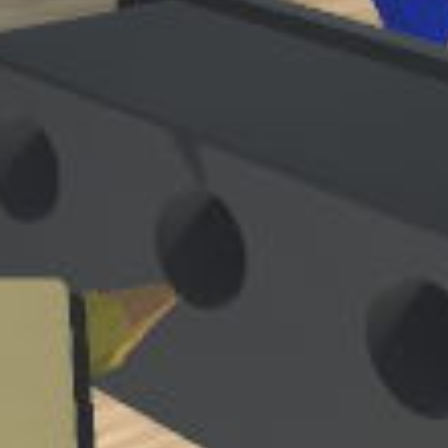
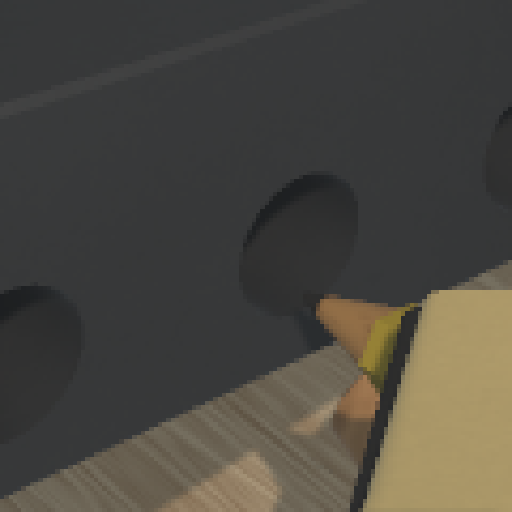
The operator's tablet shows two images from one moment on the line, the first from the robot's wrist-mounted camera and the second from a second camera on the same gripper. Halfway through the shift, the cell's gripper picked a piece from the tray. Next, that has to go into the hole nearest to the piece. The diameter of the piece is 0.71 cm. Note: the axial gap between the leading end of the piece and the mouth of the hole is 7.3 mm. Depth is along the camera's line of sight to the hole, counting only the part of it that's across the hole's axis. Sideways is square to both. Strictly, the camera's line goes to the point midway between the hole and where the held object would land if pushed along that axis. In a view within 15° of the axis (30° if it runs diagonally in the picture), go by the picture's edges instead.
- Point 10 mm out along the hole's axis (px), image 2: [375, 290]
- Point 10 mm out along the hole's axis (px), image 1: [132, 269]
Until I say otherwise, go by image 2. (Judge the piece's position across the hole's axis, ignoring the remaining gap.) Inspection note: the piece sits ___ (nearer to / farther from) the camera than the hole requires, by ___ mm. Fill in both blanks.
Nearer to, 3.9 mm
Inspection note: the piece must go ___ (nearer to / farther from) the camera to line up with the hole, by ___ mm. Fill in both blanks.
Farther from, 3.9 mm
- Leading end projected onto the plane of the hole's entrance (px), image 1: [236, 266]
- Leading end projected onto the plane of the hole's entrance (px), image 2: [252, 261]
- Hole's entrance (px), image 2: [300, 244]
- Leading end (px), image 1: [188, 283]
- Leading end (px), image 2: [305, 296]
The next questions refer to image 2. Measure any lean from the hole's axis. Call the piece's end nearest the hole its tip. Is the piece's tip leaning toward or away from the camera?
It's leaning away from the camera.
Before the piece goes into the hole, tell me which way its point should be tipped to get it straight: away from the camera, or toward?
Toward
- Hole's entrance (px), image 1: [199, 247]
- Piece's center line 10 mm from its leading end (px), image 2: [379, 339]
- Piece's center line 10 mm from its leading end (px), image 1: [120, 318]
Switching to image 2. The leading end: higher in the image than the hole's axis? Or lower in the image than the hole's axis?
Lower
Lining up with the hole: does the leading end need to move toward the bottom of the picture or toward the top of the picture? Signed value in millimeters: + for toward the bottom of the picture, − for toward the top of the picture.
-3.3
